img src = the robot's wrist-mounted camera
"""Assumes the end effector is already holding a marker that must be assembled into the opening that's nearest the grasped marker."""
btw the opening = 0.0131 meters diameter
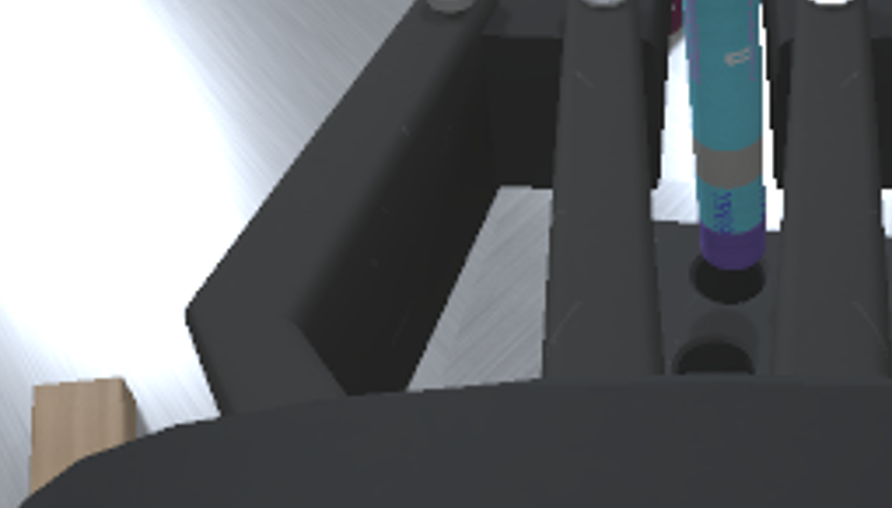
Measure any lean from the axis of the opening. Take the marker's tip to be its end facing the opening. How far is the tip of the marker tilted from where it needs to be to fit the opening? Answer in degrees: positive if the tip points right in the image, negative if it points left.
+2°
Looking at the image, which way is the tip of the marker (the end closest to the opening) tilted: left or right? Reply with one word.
right
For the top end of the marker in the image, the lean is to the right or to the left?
left
